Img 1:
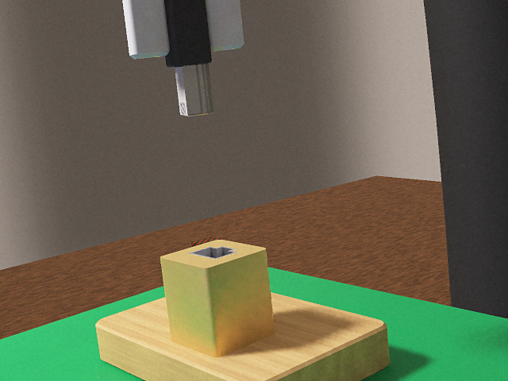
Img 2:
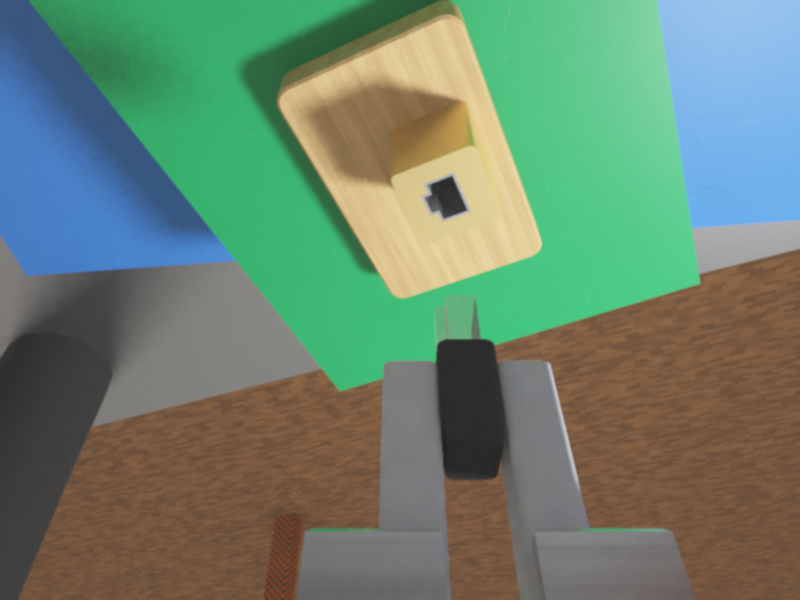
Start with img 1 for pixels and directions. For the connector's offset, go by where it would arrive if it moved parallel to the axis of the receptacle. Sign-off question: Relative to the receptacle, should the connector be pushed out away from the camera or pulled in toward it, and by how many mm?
In toward the camera, 3.3 mm
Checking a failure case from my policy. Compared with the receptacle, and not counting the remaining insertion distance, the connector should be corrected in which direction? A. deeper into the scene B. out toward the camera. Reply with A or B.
B
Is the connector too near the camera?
No
